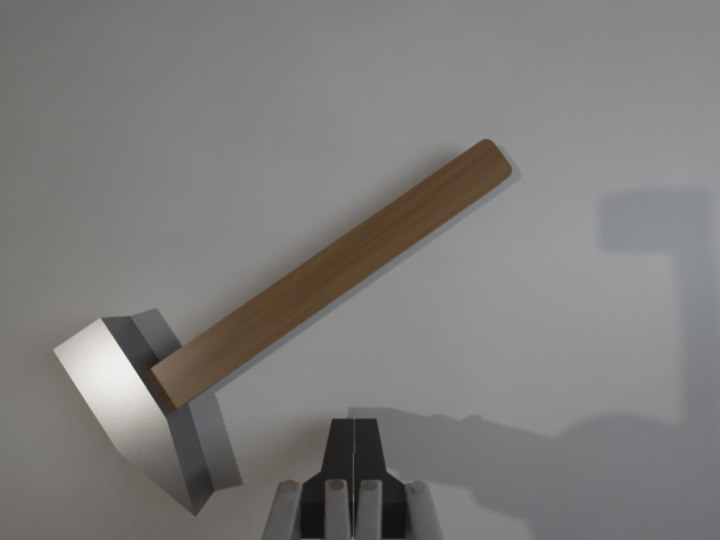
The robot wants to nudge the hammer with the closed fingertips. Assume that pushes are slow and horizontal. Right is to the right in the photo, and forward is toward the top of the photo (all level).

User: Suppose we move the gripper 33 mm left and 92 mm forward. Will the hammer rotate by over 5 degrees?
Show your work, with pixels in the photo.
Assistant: The push goes from (354, 433) to (278, 214).
In the photo, it goes mostly up.
The center of mass is at (162, 383).
The push's line passes right of the center of mass.
Pushing up, right of the center of mass, turns it counterclockwise.
Answer: Yes.
